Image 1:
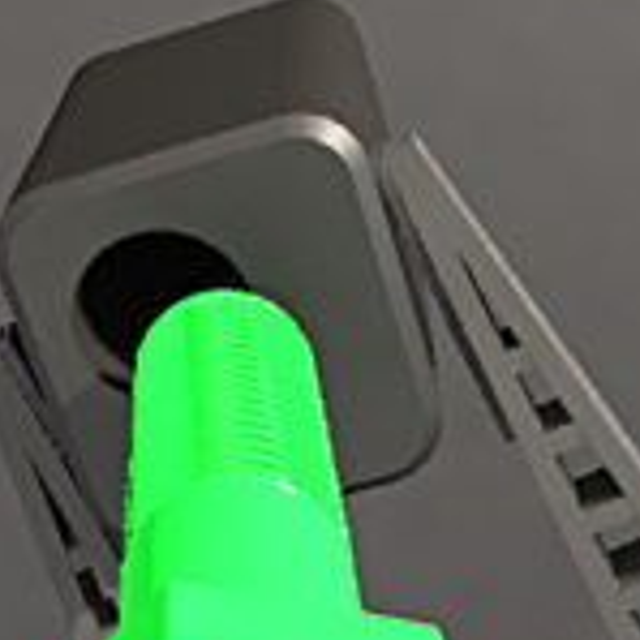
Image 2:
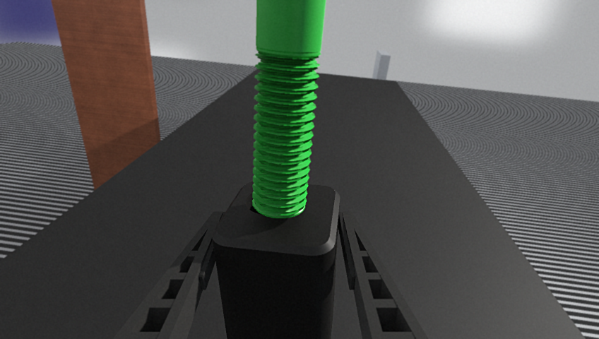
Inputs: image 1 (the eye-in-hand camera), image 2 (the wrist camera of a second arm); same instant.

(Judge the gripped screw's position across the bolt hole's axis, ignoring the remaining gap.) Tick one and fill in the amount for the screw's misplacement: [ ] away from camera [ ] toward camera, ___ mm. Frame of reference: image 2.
Toward camera, 8 mm
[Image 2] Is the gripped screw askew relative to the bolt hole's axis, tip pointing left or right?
Left
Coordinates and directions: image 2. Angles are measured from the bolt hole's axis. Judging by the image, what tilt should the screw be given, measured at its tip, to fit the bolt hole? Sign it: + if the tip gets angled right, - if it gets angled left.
5°
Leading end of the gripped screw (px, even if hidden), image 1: (223, 375)
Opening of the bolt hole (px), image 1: (163, 318)
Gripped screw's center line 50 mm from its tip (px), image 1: (235, 559)
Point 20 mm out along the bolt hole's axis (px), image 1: (148, 385)
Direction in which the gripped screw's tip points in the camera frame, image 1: [-0.07, -0.38, 0.92]
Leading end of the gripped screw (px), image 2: (279, 204)
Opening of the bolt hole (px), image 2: (271, 200)
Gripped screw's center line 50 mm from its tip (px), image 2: (287, 64)
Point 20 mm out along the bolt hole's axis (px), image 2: (269, 154)
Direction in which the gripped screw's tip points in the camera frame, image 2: [-0.08, 0.90, 0.43]
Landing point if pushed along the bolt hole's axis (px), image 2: (279, 211)
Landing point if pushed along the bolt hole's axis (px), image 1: (225, 365)
